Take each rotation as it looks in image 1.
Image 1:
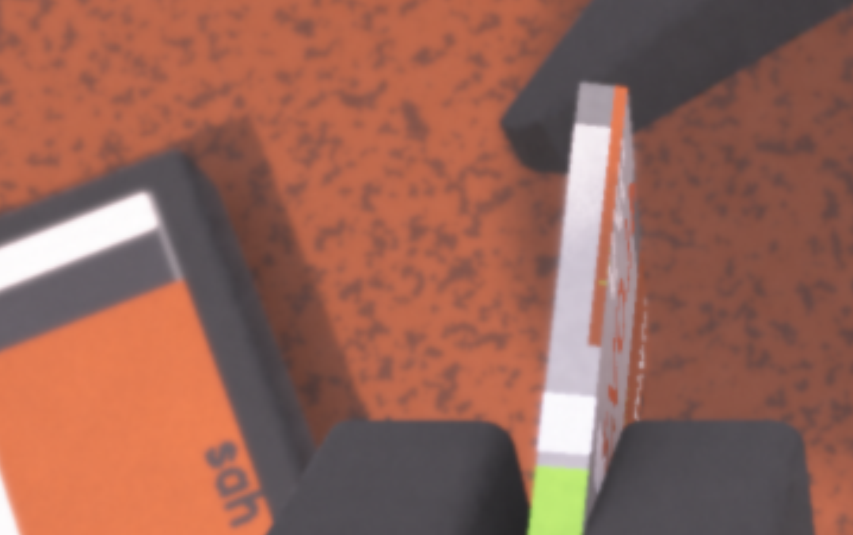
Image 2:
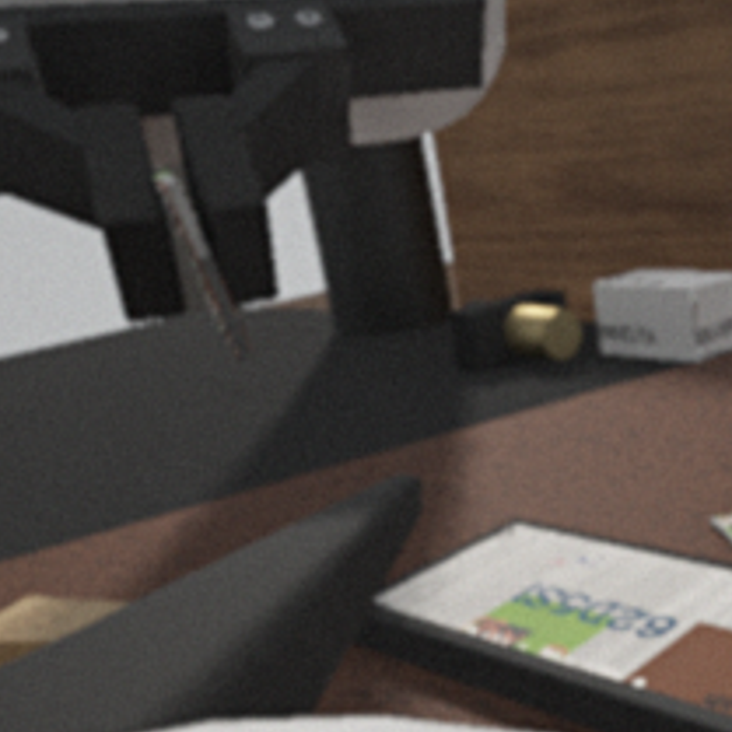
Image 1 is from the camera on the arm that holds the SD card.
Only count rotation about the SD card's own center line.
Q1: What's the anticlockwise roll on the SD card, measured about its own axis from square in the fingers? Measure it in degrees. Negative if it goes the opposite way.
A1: -11
